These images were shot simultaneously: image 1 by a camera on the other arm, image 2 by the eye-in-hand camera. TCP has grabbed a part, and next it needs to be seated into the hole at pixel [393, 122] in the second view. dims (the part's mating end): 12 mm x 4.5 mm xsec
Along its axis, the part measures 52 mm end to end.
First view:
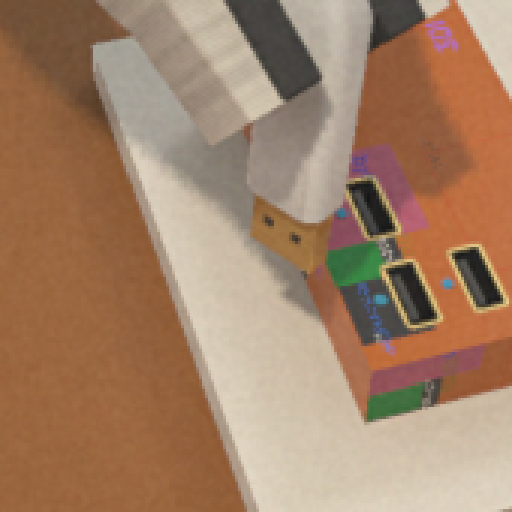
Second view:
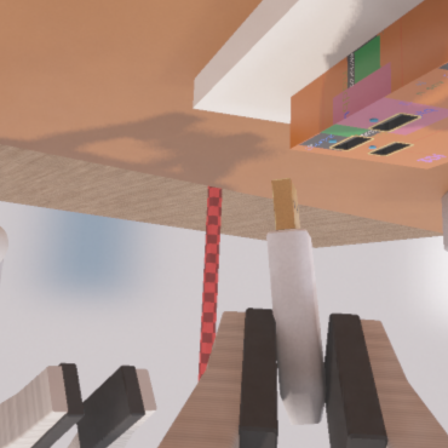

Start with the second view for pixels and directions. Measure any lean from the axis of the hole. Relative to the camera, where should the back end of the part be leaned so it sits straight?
Away from the camera

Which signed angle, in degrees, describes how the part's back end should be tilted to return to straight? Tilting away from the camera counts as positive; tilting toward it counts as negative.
+2°

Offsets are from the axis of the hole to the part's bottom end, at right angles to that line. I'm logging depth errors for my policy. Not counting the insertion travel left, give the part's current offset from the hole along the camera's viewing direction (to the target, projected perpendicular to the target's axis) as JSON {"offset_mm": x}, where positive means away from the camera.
{"offset_mm": 3.1}

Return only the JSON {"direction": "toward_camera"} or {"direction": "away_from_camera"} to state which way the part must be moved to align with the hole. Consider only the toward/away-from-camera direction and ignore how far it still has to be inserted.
{"direction": "toward_camera"}

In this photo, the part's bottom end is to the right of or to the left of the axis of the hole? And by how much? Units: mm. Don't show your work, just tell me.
25.5 mm left

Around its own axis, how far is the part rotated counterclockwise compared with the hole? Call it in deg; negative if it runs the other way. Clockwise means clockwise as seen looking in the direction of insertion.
32

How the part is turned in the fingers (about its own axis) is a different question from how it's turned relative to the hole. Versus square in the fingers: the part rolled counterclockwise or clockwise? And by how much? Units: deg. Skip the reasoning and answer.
11° counterclockwise

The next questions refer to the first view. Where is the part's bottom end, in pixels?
(287, 248)

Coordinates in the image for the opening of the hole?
(371, 207)

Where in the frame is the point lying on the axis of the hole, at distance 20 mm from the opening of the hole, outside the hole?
(381, 127)

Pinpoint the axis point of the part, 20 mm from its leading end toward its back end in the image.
(300, 152)

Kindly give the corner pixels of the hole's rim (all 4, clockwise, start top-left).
(345, 183), (372, 177), (398, 231), (369, 238)

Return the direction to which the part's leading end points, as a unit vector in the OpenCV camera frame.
[-0.09, 0.68, 0.73]

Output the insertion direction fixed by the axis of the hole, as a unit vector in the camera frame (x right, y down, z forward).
[-0.04, 0.60, 0.80]

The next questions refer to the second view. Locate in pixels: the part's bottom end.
(284, 185)

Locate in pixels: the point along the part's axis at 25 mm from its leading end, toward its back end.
(294, 291)

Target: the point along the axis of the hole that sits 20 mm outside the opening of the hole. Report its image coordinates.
(396, 207)

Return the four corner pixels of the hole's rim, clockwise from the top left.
(369, 128), (400, 113), (419, 116), (387, 131)

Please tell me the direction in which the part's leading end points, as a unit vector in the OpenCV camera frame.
[-0.07, -0.95, 0.30]

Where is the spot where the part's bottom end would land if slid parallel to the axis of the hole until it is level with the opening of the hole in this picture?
(285, 127)

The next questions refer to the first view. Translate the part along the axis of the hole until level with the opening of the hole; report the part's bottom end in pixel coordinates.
(284, 303)

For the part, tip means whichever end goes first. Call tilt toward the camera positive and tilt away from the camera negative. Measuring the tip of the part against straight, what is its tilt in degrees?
+6°
